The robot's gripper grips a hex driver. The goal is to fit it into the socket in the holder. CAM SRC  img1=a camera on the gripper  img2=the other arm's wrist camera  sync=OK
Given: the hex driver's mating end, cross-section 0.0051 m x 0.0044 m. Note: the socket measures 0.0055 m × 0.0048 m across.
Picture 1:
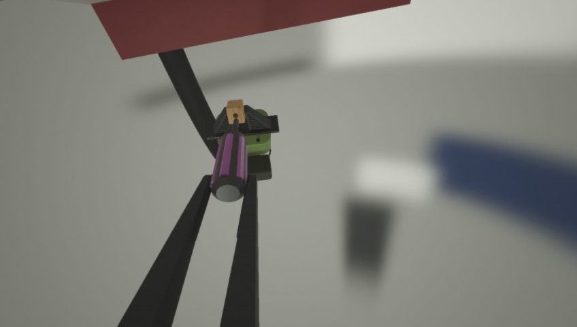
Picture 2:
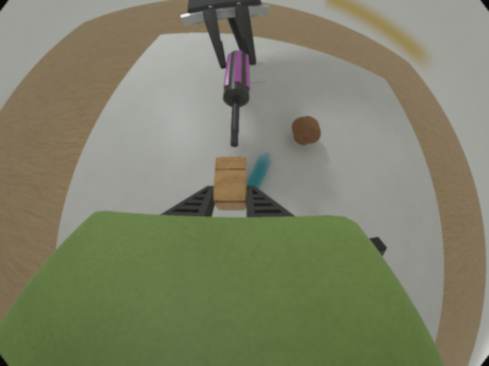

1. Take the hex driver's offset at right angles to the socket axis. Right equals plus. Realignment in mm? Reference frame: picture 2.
-1 mm
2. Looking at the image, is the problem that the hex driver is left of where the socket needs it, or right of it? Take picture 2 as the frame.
It's right of it.
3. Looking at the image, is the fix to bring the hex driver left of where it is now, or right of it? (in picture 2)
The fix is to bring it left.
